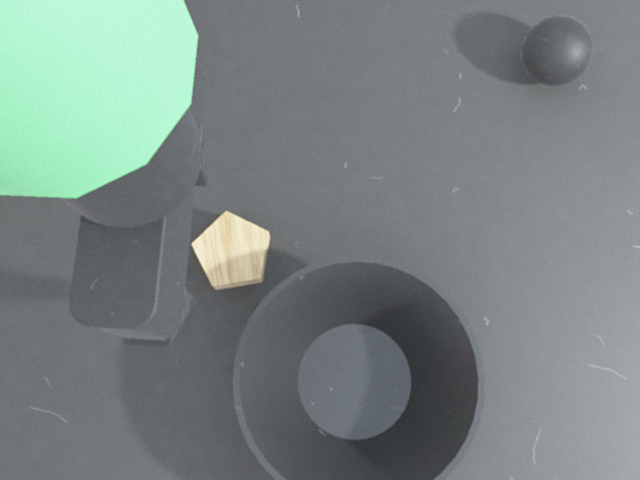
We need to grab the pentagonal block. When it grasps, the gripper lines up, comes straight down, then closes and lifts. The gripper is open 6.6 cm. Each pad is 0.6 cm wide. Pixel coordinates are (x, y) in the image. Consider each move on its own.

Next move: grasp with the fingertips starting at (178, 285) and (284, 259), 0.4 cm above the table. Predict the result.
It's held firmly, and lifts cleanly.

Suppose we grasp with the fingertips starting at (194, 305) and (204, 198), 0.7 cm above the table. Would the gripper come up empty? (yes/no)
yes

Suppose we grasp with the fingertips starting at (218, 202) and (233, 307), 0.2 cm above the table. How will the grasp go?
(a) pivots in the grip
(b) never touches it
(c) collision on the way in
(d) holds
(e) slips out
d
